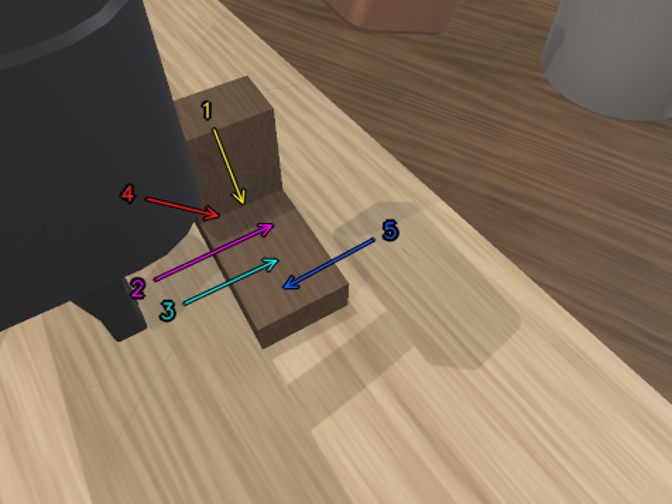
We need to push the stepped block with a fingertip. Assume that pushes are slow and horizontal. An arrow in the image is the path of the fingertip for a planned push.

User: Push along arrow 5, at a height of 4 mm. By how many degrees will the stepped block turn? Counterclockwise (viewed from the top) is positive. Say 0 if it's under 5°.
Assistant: -30
